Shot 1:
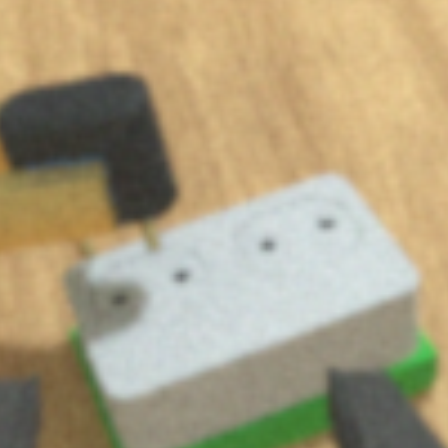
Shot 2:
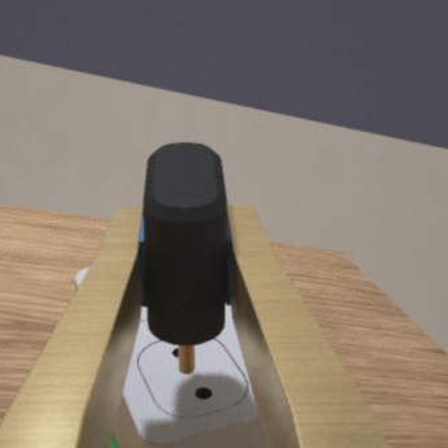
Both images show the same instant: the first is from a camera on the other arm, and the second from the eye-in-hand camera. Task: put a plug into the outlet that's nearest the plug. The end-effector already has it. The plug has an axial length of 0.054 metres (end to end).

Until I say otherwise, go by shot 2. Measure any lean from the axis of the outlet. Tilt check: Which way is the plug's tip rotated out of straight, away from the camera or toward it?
The tip is rotated 3° away from the camera.

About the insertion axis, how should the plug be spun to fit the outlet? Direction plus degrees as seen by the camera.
CCW 21°

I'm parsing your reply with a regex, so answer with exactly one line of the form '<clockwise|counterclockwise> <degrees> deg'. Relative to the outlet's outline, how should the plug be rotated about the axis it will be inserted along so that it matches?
counterclockwise 21 deg

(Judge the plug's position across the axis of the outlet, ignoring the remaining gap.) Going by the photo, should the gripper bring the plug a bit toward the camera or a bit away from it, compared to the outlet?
A bit away from the camera, 5.7 mm.

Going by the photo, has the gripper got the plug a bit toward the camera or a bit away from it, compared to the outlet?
A bit toward the camera, 5.7 mm.

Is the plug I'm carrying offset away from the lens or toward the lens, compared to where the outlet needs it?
It's offset toward the lens.

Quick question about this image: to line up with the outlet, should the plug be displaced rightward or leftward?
It should be displaced rightward.
